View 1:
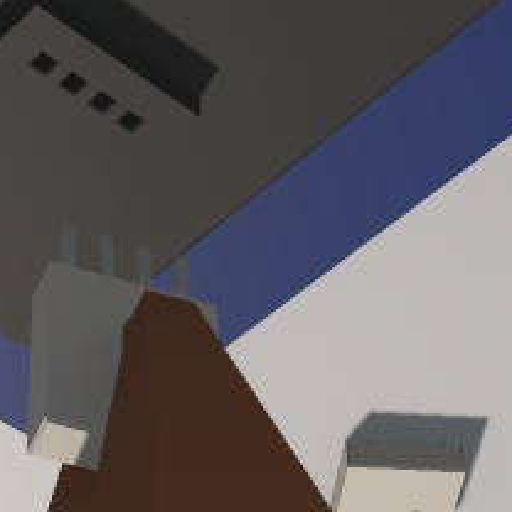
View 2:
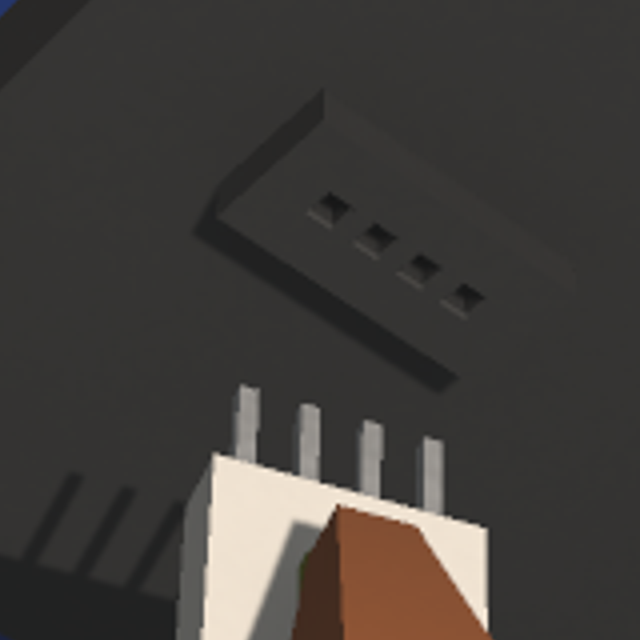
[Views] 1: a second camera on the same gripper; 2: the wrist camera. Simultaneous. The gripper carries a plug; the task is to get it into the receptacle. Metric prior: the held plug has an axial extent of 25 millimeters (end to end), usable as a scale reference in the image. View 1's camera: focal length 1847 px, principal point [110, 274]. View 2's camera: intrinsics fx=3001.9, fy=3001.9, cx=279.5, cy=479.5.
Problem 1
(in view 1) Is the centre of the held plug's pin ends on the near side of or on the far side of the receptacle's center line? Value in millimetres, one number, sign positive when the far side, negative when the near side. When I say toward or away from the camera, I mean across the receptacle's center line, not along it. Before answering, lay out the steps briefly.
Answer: View 1: leading end at [124, 245], receptacle at [87, 92]
View 2: leading end at [338, 420], receptacle at [398, 257]
Let g be the gap along the axis, d the offset away from view 1's camera, and s the offset to the right in view 1
s ≈ 3.6 mm
In view 1 it looks 13.1 mm out along the axis: 0.64 g + 0.77 d - 0.01 s = 13.1
In view 2 it looks 8.7 mm out along the axis: 0.66 g - 0.75 d - 0.05 s = 8.7
Solving: g = 16.9 mm, d = 3.0 mm
Answer: 3.0

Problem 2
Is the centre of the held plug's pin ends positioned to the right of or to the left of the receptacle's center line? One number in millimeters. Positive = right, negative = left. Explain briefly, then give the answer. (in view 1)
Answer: Leading end at [124, 245], receptacle at [87, 92]
Gap along the axis ≈ 17.0 mm
Pushed straight in, it lands at [125, 119]
Its miss has a component of 38.6 px right
Scale that way ≈ 10.7 px/mm
Offset = 38.6 / 10.7 = 3.6 mm
Answer: 3.6

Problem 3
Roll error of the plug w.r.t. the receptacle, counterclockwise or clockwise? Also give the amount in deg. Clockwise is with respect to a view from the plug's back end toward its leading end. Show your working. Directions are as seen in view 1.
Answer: Across its leading end, its midline runs from [61, 228] to [185, 262]
Matched to the receptacle, that would run from [73, 213] to [173, 277]
So it's rolled about 20° counterclockwise
Answer: 20° counterclockwise

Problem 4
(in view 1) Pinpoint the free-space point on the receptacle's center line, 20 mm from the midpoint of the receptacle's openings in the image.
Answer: [82, 243]

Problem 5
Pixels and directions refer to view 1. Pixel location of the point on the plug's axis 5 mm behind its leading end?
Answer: [124, 284]

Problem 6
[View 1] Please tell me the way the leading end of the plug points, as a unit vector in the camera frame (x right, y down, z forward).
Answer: [0.00, -0.68, 0.73]

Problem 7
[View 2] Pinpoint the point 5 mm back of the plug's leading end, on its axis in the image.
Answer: [336, 489]

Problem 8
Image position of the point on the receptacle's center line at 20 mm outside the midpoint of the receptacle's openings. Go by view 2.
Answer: [403, 501]

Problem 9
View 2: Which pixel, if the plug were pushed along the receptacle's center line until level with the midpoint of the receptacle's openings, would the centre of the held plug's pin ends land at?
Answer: [338, 215]
